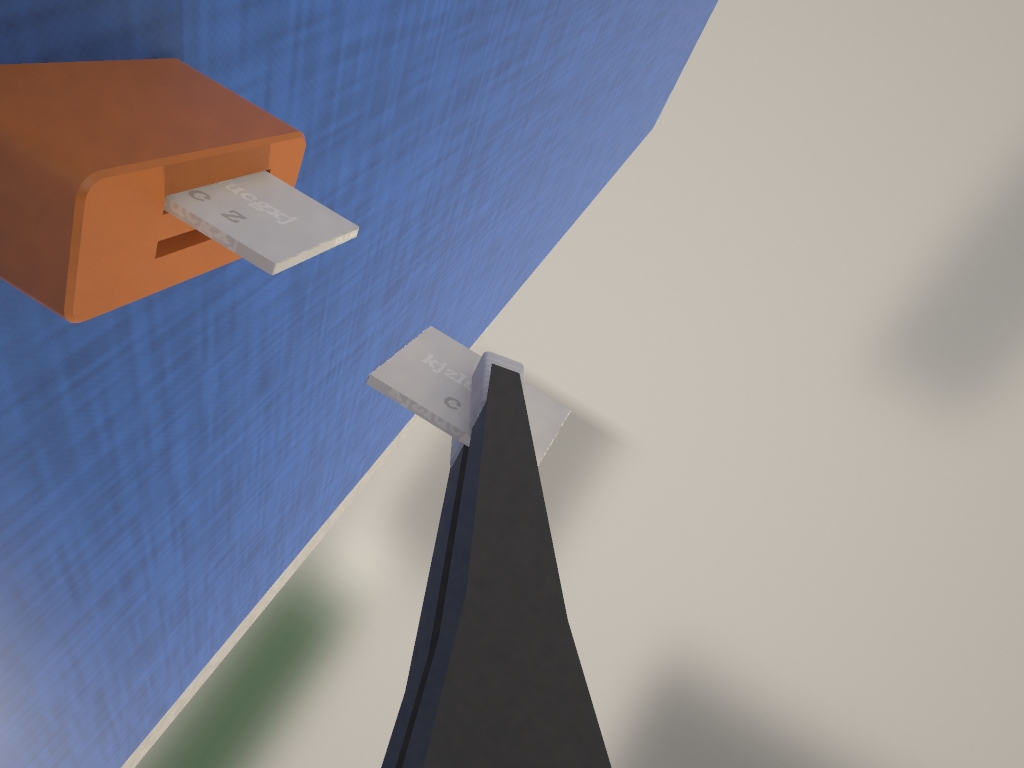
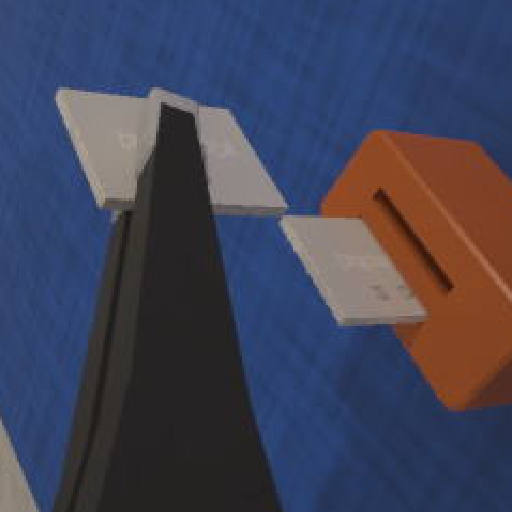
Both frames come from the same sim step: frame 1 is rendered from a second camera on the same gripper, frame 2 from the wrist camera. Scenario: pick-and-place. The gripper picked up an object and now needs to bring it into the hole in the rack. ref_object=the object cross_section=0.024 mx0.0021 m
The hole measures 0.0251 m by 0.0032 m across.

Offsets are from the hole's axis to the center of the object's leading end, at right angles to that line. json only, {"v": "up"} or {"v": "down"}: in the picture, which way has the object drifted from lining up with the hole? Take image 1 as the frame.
{"v": "down"}

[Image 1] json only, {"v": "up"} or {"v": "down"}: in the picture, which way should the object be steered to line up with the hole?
{"v": "up"}

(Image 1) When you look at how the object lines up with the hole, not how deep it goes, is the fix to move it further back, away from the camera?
No

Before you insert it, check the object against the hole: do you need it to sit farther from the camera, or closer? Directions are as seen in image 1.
Closer

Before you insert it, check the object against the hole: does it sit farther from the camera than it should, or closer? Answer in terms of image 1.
Farther
